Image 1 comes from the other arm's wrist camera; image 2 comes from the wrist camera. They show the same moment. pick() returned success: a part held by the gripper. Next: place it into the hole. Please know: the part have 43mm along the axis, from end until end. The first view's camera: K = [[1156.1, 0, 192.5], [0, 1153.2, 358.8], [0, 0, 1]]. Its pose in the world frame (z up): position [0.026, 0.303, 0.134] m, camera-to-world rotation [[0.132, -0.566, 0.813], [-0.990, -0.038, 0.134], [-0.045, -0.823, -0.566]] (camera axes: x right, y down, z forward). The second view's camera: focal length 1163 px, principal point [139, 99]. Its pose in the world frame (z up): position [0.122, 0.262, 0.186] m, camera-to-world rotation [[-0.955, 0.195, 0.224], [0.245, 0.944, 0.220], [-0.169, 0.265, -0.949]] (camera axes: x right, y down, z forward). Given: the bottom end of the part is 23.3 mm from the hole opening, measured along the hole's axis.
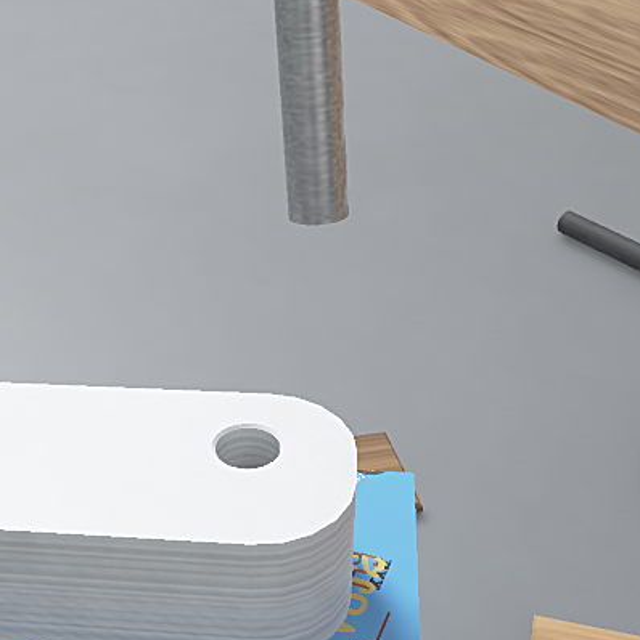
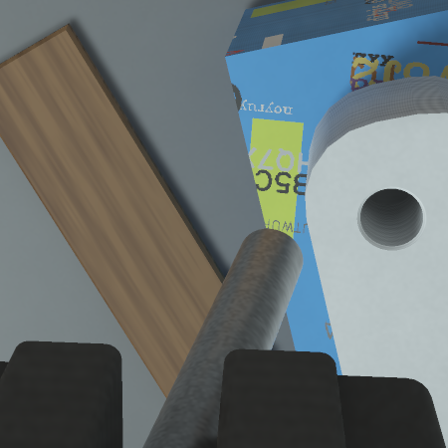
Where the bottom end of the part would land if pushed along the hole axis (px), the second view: [282, 181]
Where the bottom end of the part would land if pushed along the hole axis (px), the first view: [315, 387]
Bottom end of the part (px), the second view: [271, 257]
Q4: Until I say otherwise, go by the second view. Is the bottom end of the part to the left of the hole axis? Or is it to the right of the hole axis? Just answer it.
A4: Left
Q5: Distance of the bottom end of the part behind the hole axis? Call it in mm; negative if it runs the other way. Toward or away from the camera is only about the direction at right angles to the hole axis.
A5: -4.2
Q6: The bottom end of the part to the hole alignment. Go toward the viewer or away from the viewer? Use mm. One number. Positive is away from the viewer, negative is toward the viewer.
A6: 4.2
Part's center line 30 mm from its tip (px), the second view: [193, 439]
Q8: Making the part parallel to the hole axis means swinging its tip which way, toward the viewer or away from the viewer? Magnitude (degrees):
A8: Away, 6.5°
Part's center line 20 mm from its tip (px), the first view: [308, 28]
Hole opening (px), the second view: [391, 218]
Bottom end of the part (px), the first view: [318, 215]
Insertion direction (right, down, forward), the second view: [0.17, -0.27, 0.95]
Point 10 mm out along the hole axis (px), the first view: [246, 373]
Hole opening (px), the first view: [247, 445]
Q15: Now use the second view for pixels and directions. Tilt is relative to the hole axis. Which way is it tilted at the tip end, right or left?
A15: right
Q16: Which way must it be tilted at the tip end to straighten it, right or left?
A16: left
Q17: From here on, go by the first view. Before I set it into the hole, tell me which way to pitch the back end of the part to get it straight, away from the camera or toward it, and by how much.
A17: Toward the camera by 10.0°
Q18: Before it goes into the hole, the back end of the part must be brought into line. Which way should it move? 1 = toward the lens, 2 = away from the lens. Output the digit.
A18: 1
